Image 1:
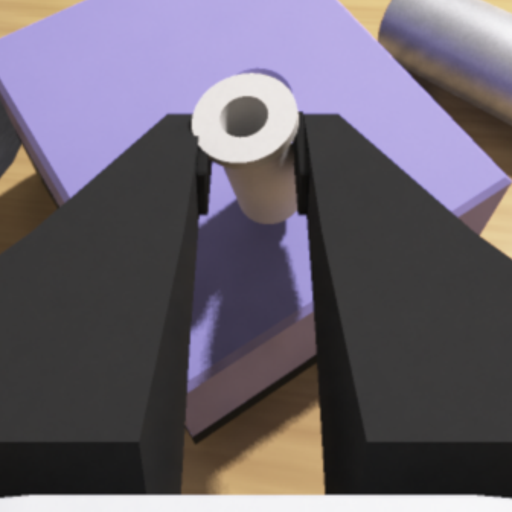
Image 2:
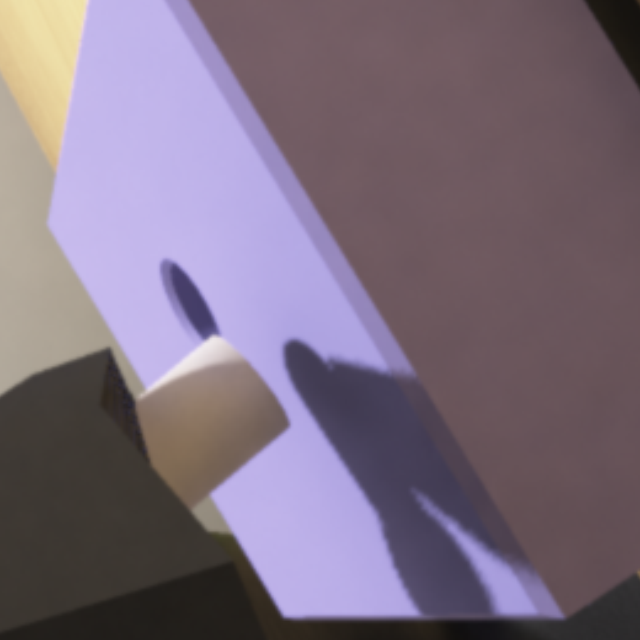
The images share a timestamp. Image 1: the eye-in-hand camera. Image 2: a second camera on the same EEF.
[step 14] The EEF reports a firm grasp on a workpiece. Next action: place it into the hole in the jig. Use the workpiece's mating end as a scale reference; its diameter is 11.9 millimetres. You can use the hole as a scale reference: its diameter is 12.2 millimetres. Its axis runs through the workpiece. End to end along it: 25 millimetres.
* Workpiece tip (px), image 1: (271, 193)
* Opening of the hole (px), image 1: (258, 95)
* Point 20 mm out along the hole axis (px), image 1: (258, 29)
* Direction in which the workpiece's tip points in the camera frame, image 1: [0.18, 0.52, 0.83]
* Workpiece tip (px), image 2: (250, 382)
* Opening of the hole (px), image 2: (191, 311)
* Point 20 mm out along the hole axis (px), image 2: (46, 394)
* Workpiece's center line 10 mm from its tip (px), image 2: (173, 446)
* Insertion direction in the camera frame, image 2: [0.85, -0.50, 0.16]
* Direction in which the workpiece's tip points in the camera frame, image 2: [0.77, -0.64, 0.06]
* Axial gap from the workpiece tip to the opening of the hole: 5.2 mm
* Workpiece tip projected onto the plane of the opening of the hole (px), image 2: (293, 357)
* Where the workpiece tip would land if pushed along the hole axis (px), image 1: (270, 207)
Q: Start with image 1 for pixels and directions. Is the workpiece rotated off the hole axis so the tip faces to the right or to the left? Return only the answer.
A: Right
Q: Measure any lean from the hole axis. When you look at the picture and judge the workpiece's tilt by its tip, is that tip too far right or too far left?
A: The tip is too far right.
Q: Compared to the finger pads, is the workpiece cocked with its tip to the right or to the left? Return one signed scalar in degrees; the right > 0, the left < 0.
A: 11
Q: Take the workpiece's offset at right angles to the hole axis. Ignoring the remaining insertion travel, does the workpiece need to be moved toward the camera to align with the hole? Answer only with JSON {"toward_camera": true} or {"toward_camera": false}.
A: {"toward_camera": false}
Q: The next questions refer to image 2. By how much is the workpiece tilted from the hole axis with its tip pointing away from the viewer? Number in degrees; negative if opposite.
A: -5
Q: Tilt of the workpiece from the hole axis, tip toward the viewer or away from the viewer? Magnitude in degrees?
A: 5° toward
